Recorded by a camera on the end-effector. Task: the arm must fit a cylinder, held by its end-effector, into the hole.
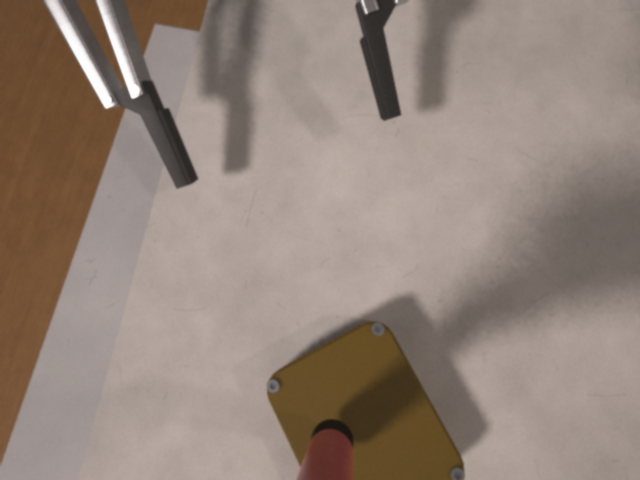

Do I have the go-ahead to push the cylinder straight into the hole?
Yes. It's lined up and straight, so push it straight in.
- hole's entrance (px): (332, 442)
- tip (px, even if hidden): (330, 452)
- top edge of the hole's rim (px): (332, 419)
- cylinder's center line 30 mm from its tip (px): (326, 476)
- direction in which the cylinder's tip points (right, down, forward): [0.08, 0.20, 0.98]
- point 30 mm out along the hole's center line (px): (328, 462)
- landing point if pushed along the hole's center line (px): (332, 442)
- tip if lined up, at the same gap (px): (330, 452)
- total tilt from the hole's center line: 0°
